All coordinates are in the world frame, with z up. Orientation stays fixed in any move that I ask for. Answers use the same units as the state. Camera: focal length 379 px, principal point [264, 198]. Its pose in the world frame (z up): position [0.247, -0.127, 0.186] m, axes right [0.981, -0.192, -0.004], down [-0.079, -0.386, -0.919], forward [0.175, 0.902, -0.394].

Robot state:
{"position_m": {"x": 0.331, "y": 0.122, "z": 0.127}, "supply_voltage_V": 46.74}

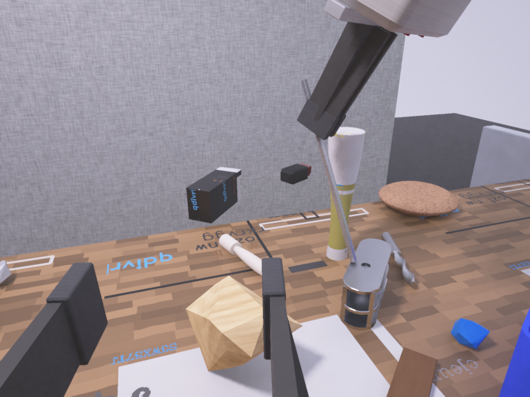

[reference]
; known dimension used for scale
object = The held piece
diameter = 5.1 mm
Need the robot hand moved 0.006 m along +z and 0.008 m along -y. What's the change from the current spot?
{"x": 0.000, "y": -0.008, "z": 0.006}
